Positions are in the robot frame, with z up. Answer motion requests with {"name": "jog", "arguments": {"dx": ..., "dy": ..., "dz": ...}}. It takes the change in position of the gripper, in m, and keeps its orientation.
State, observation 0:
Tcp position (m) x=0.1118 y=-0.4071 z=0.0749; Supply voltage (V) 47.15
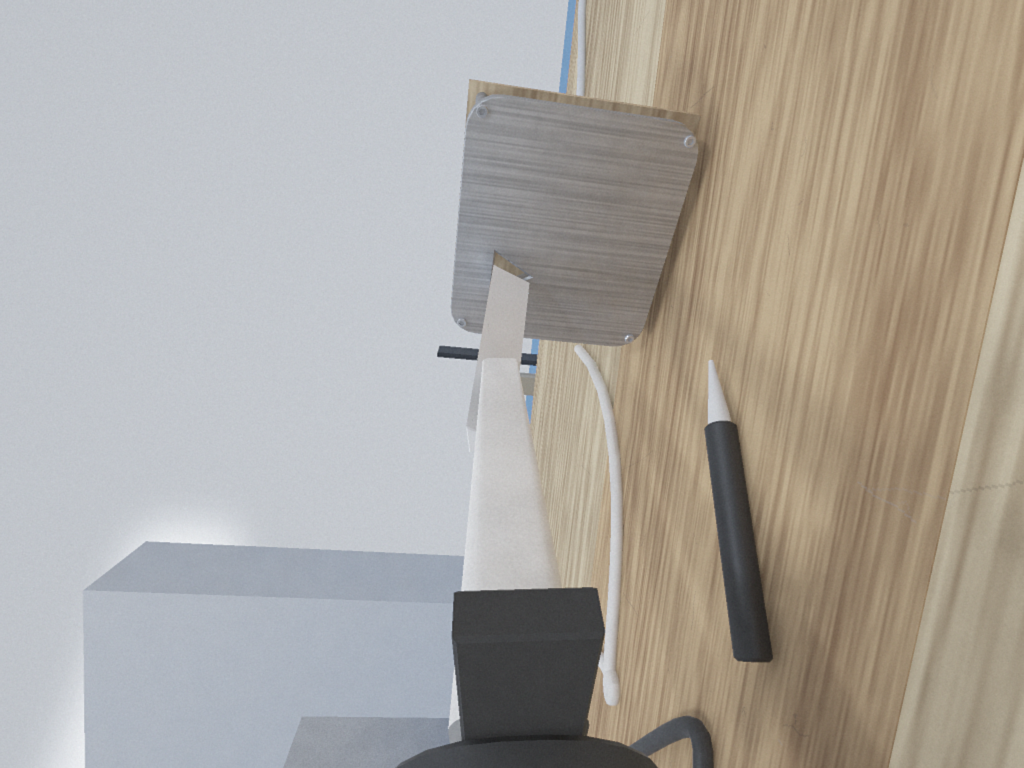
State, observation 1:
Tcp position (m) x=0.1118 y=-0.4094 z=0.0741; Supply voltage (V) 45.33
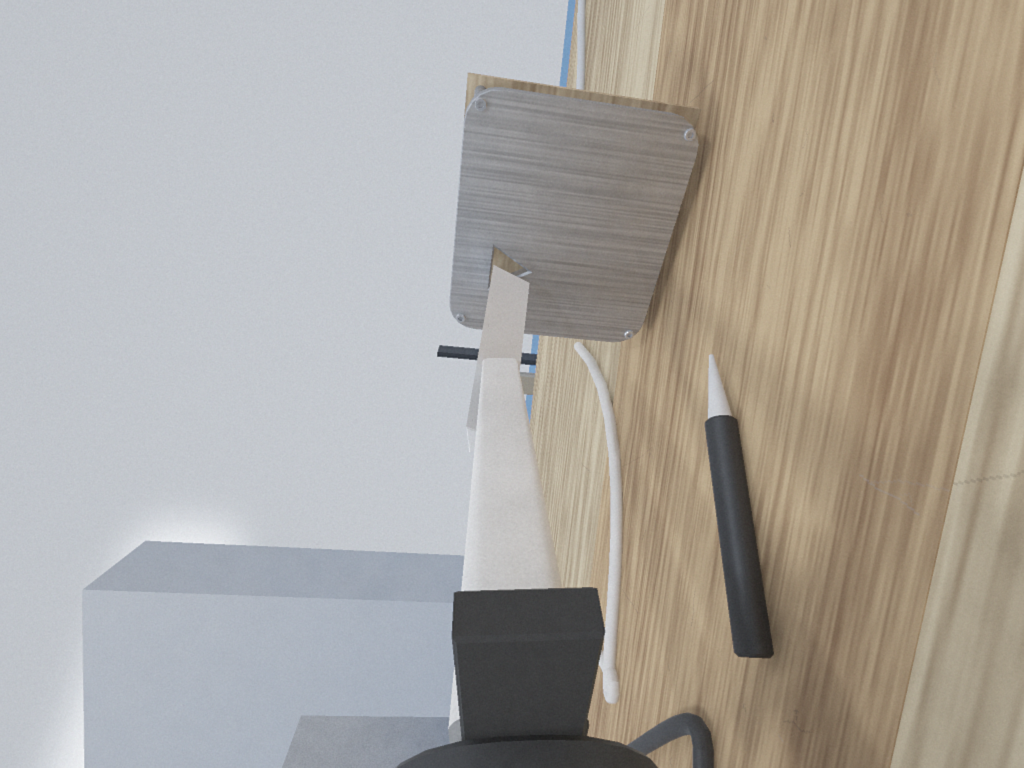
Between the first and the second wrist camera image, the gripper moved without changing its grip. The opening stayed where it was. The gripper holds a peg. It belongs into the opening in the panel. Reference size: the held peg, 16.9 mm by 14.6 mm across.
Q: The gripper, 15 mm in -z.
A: {"name": "jog", "arguments": {"dx": 0.0000, "dy": 0.0000, "dz": -0.0150}}

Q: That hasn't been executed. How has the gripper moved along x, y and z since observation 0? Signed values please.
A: x=0.0000 y=-0.0023 z=-0.0008
